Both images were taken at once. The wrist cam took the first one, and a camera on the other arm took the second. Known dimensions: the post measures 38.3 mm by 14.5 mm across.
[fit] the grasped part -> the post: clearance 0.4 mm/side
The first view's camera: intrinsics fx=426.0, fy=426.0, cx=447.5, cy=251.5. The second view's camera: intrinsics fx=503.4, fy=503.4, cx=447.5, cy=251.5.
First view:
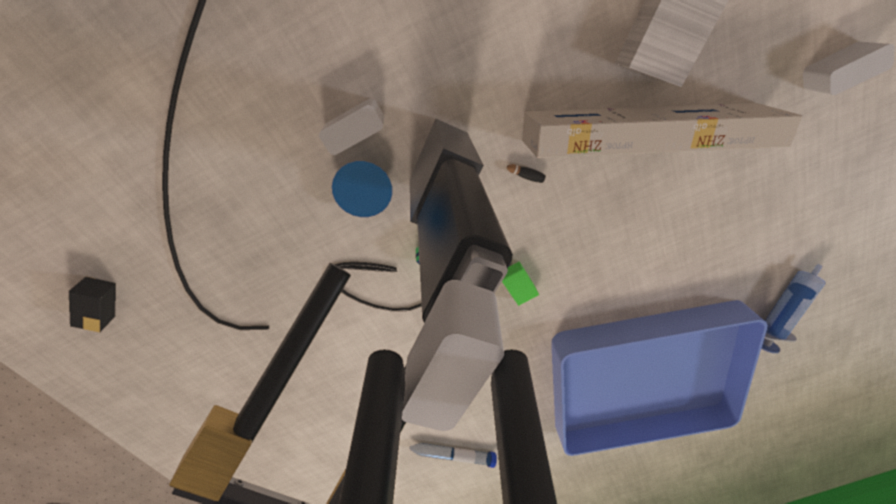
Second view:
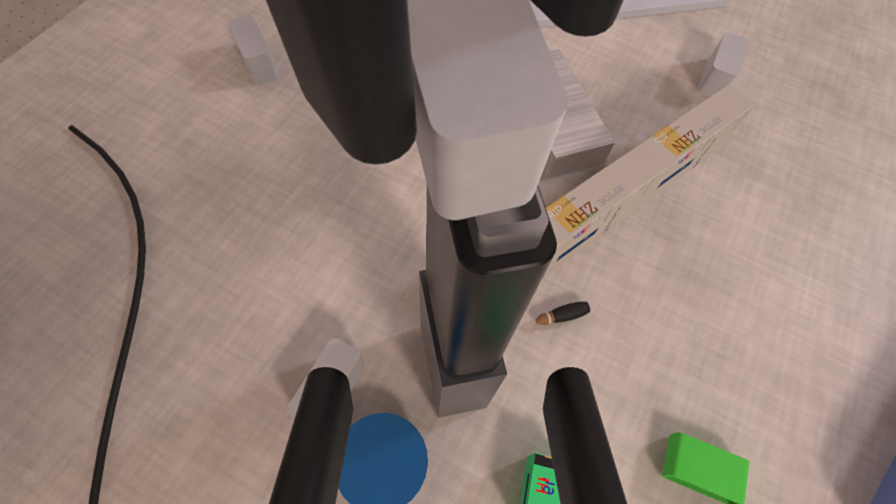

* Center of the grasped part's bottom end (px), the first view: (449, 329)
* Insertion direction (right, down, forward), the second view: [-0.04, 0.45, 0.89]
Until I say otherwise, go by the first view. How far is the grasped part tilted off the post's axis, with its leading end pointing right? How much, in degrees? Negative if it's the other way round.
+5
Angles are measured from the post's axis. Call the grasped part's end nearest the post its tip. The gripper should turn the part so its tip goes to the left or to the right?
So the tip goes to the left.
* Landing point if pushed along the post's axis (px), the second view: (453, 169)
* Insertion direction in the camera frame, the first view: [-0.08, -0.49, 0.87]
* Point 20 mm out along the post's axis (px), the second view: (506, 86)
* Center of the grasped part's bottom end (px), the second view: (458, 111)
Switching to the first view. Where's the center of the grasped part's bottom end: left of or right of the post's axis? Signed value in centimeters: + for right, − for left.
-0.9
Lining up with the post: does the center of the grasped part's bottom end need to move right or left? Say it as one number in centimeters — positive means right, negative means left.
+0.9
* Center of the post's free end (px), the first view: (469, 302)
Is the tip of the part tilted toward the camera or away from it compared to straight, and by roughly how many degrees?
Toward the camera, 3°
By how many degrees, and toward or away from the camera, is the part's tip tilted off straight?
3 degrees, toward the camera.
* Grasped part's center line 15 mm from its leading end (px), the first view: (449, 364)
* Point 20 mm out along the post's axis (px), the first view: (476, 338)
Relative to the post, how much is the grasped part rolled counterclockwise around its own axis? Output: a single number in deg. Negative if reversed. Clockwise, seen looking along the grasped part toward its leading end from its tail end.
+2
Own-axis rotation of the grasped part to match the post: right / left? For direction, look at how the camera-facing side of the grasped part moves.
Right
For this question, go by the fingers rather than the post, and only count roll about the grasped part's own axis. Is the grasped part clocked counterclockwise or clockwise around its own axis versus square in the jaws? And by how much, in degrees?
22° clockwise
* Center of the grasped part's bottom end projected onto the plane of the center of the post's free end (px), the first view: (445, 299)
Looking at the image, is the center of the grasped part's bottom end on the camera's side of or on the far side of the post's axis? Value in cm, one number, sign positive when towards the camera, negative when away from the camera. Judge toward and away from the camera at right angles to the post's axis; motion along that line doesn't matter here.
+0.3
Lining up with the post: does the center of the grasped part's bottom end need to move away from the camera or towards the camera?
Away
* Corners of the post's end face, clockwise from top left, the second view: (442, 94), (503, 86), (551, 226), (481, 238)
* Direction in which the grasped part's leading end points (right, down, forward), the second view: [-0.01, 0.35, 0.94]
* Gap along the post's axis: 1.7 cm
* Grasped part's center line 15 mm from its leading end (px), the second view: (462, 51)
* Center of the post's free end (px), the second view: (493, 155)
